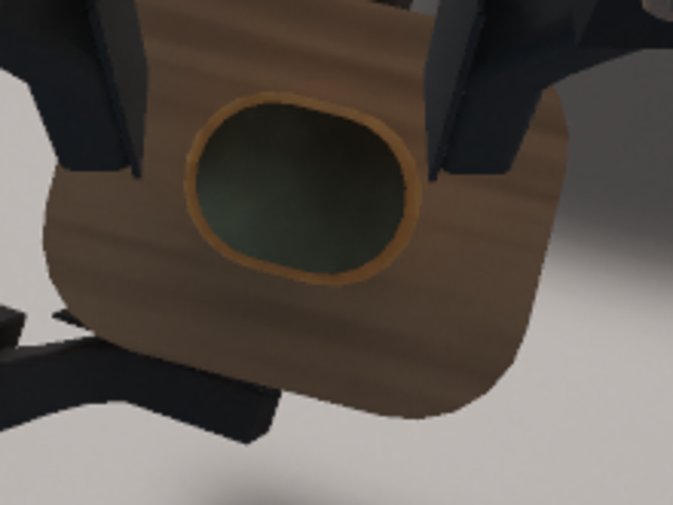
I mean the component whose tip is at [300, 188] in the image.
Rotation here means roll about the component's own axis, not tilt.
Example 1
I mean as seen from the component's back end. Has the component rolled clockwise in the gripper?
yes
